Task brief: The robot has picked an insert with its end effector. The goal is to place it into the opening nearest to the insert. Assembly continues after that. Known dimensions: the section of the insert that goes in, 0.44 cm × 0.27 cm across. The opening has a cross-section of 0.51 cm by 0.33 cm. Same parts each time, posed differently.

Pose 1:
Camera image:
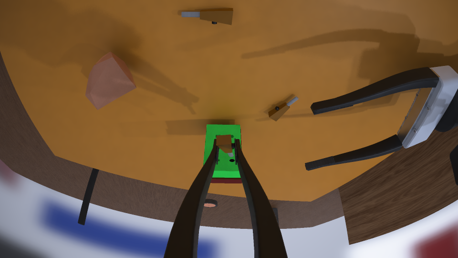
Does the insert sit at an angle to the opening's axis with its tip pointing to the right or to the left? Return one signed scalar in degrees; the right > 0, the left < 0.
+10
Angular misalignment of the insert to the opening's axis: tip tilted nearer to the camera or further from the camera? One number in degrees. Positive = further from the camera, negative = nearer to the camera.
+12
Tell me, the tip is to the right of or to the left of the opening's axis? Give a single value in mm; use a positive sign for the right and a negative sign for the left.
-1.0
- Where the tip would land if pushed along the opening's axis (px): (230, 161)
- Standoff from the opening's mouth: 10.2 mm

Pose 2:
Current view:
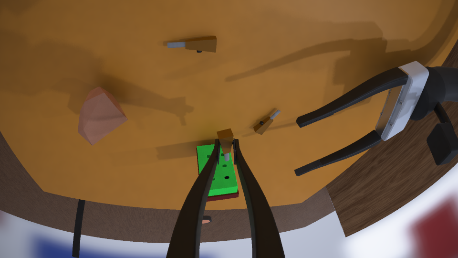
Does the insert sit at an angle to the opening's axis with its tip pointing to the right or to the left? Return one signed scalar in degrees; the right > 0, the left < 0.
+3
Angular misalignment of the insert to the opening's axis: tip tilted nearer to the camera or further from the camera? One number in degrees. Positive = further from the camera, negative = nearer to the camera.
+1
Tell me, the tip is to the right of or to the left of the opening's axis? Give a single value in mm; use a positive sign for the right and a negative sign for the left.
-0.4
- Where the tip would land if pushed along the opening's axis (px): (226, 175)
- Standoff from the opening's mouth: 29.4 mm
